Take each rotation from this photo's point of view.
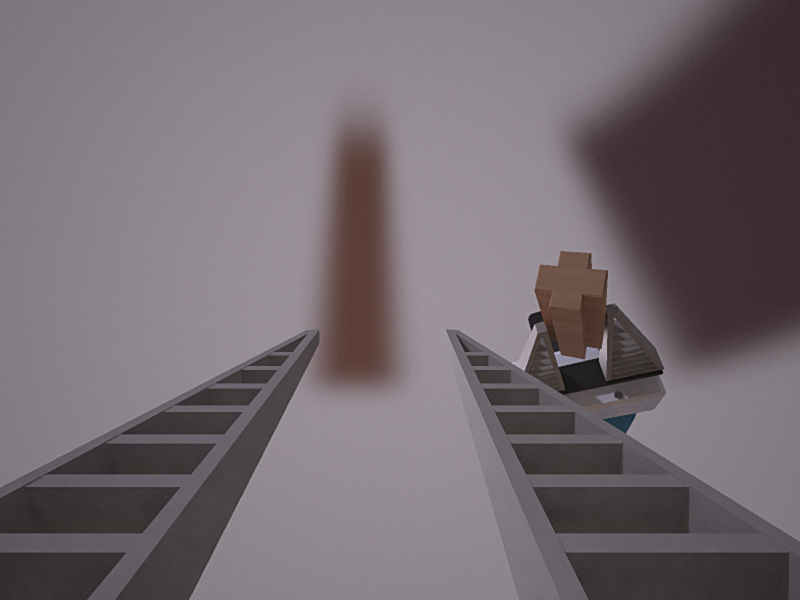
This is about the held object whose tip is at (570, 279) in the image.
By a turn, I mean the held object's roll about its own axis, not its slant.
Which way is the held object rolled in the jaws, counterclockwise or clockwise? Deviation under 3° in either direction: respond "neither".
Clockwise
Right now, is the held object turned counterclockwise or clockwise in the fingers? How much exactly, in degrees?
26° clockwise
